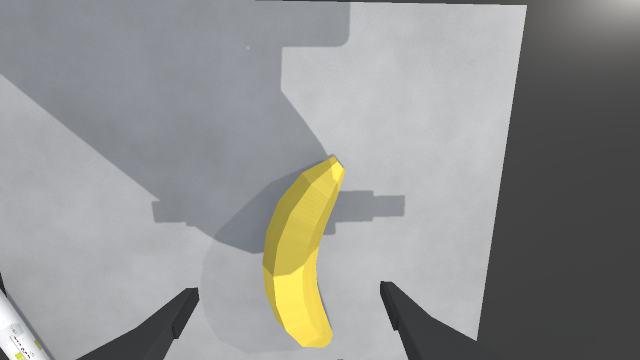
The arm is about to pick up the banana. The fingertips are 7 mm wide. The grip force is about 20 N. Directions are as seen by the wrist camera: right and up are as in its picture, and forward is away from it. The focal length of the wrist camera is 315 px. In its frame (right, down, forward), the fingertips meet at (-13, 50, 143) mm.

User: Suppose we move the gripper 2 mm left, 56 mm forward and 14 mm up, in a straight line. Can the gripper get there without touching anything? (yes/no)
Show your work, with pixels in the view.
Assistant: Path of the gripper's tip: (290, 290) to (295, 236)
Height above the table: 75 mm to 17 mm
Nothing is in the way.
Answer: yes

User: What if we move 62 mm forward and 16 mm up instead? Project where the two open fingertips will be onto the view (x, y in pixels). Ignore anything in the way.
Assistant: (235, 233) and (361, 229)

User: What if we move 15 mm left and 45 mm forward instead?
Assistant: (203, 265) and (341, 261)

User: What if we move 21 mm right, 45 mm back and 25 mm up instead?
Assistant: (211, 265) and (472, 257)
